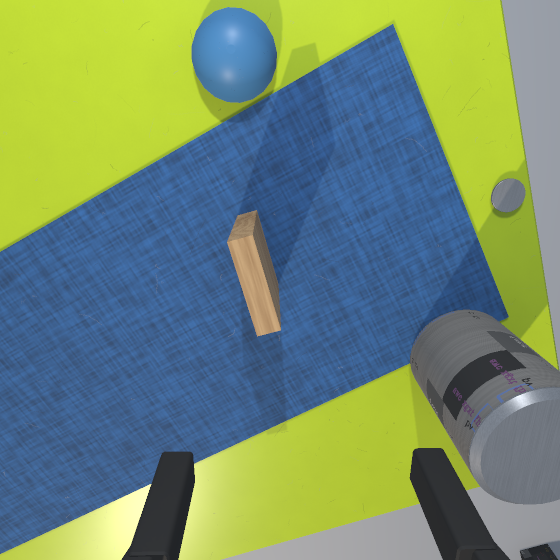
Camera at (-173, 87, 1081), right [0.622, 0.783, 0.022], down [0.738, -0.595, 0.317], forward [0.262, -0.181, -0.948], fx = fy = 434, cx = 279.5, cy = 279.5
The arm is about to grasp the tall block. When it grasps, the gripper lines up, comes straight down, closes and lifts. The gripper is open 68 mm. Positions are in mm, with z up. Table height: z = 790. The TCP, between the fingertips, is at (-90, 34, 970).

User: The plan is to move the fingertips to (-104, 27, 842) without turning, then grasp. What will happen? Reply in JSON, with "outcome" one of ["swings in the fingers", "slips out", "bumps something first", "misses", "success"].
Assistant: {"outcome": "success"}
